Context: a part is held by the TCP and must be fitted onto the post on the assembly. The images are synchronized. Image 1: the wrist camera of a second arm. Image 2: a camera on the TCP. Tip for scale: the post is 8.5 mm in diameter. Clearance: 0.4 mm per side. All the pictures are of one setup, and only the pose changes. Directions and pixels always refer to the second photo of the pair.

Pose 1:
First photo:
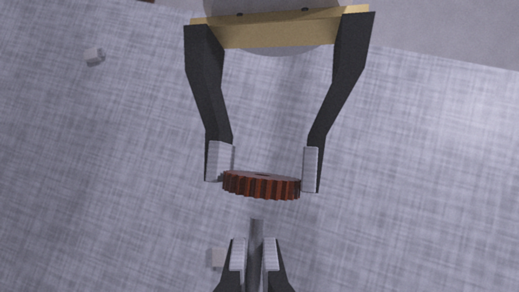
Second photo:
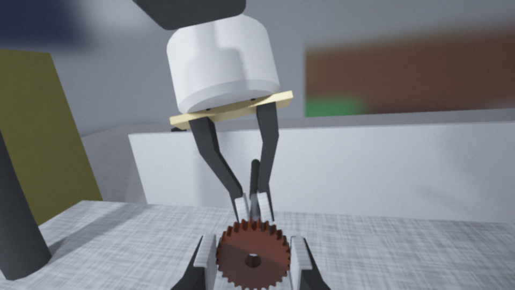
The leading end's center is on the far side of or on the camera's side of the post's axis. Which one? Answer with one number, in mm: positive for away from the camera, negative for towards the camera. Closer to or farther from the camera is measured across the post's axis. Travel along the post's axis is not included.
-2.3
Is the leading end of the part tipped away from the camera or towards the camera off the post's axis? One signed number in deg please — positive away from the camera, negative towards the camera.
+1

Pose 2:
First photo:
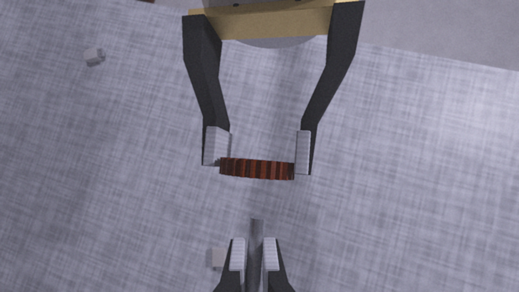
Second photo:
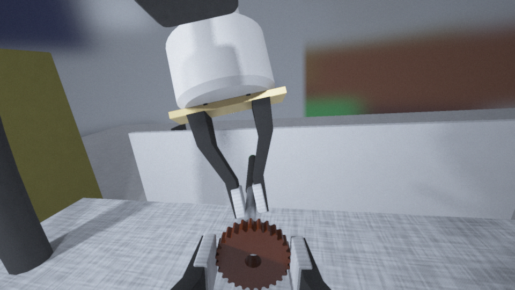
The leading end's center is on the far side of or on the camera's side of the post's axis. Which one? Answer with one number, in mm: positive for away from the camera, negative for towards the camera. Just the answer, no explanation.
+0.6
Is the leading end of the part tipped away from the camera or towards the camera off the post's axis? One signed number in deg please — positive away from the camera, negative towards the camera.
0

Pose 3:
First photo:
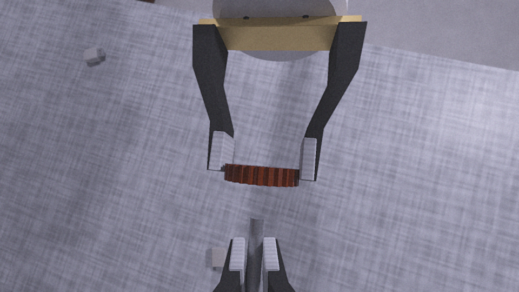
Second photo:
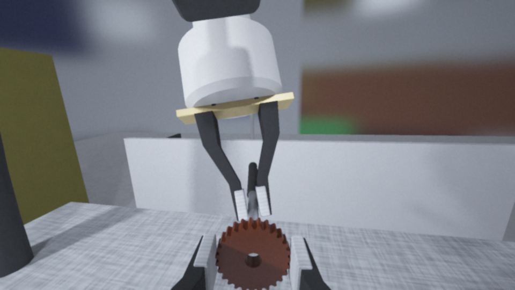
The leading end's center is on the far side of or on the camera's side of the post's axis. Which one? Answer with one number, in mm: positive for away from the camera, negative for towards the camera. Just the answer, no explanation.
+2.8
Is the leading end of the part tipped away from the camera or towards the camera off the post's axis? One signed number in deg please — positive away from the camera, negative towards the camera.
0

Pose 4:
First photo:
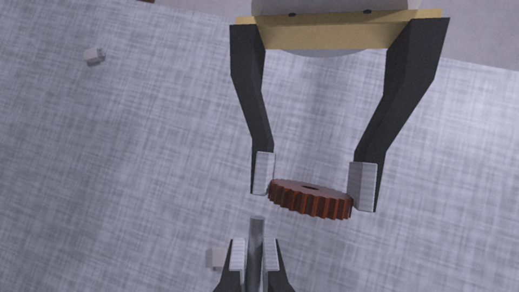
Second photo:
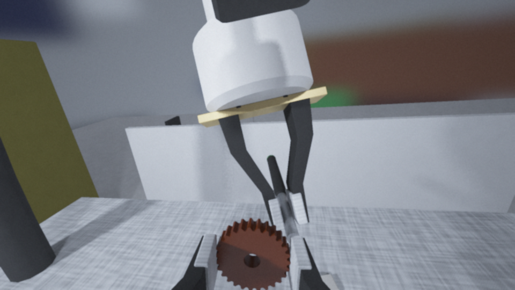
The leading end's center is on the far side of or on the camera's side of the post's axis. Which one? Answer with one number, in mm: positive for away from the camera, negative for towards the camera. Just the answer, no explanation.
-5.8
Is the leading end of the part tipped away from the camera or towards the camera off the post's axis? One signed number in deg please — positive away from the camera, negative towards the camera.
+4
